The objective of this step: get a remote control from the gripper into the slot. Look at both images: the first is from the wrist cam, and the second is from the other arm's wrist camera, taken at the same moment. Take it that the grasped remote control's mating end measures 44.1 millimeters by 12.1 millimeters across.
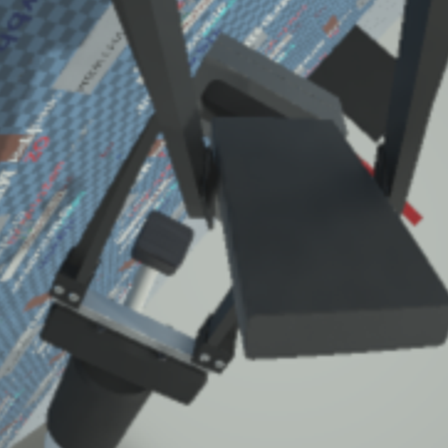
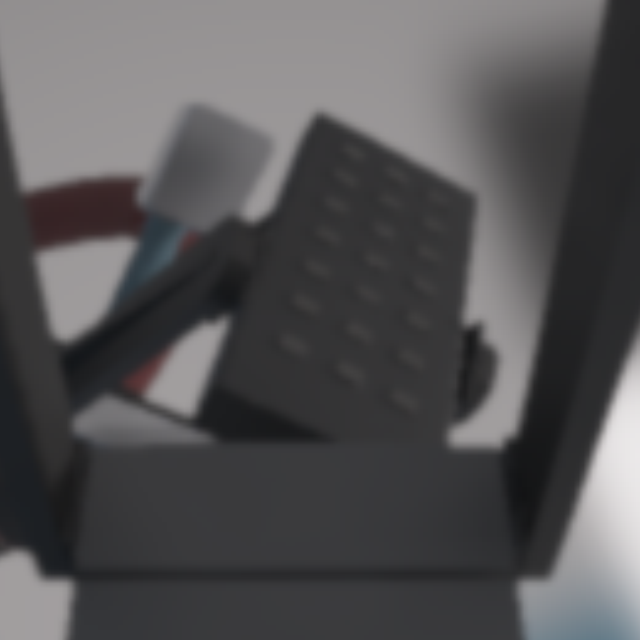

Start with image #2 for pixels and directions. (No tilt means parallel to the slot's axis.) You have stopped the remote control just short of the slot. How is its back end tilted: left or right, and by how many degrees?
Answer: Right, 10°
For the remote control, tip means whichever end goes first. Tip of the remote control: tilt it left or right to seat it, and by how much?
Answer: Right by 10°
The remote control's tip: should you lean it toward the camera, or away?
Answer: away
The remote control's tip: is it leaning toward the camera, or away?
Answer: toward
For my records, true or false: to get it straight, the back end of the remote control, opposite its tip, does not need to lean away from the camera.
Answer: True
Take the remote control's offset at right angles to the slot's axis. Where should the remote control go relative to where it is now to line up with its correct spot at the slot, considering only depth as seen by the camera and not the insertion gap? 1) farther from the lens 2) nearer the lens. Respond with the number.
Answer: 2
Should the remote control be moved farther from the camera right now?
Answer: No
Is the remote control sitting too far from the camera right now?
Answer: Yes
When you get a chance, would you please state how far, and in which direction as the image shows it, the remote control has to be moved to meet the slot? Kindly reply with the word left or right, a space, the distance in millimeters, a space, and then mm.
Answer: left 3.6 mm
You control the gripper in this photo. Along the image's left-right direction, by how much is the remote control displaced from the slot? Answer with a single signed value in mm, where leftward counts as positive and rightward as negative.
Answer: -3.6 mm
